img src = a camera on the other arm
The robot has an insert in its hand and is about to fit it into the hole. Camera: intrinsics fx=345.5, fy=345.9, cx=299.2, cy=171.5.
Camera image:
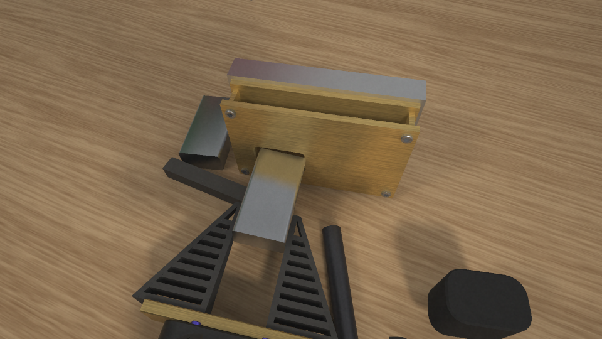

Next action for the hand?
Turn the insert 7° anticlockwise, as seen from its back end. Shift the insert 2 mm to the left. Then guide it straight in.
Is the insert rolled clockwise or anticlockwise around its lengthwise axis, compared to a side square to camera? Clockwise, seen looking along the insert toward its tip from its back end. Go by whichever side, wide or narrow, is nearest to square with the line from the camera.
Anticlockwise
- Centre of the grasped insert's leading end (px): (282, 160)
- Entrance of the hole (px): (279, 159)
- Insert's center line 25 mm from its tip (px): (272, 192)
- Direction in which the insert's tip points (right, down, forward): [0.20, -0.81, 0.55]
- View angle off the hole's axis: 56°
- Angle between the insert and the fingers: 0°
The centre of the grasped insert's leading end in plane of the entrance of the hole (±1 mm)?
Yes
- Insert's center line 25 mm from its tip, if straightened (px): (272, 192)
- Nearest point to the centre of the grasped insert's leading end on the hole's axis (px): (279, 160)
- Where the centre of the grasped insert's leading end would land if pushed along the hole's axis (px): (282, 160)
